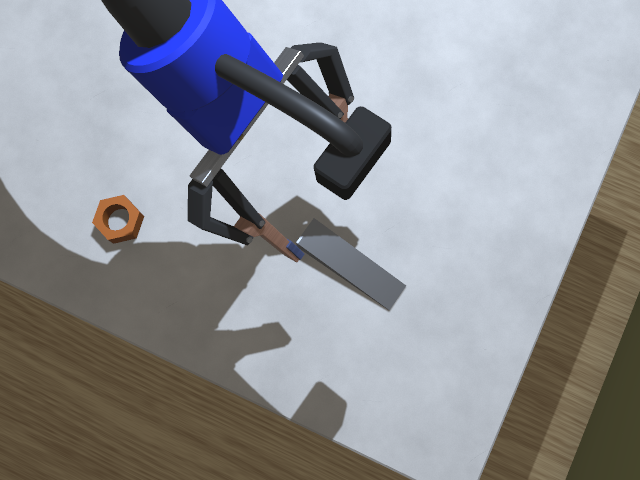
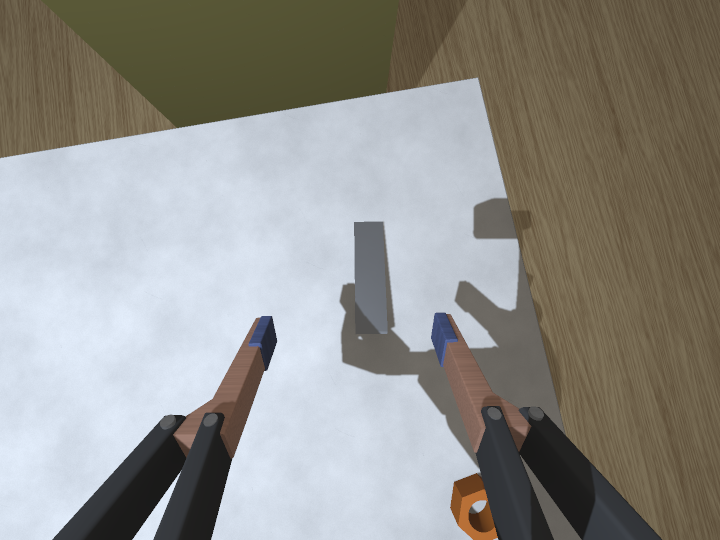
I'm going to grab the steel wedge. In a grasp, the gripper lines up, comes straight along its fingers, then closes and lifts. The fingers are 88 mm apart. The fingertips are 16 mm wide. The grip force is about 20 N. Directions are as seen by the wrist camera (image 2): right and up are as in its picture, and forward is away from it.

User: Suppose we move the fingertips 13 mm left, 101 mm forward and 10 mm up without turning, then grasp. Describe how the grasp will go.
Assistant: It's held firmly, and lifts cleanly.
